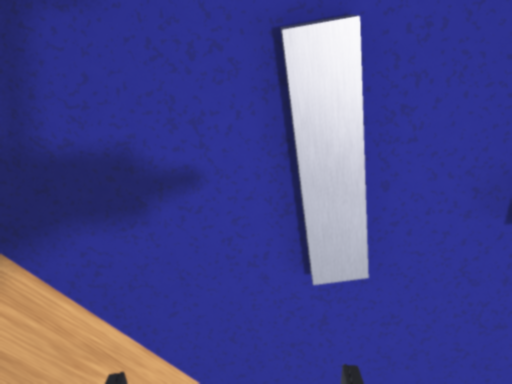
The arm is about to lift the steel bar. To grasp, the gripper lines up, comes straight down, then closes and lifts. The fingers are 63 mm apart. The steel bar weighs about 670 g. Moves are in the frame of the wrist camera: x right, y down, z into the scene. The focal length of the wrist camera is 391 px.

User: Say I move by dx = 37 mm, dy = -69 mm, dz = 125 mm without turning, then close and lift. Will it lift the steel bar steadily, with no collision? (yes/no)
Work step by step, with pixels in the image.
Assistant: Open fingertips: [253, 170] and [356, 166]
Their height above the table: 8 mm
Way in: a finger hits the steel bar at [359, 163].
Answer: no

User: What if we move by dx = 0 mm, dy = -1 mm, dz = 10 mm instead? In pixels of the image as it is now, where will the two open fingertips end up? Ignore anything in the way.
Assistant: [137, 361] and [334, 355]

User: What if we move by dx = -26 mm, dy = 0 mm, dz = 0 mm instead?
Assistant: [40, 380] and [253, 372]

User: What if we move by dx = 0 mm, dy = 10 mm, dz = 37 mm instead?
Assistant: [158, 358] and [320, 353]

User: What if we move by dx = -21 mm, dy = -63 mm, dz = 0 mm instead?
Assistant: [56, 168] and [269, 159]

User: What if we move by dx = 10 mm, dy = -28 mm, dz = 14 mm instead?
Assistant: [172, 274] and [362, 267]
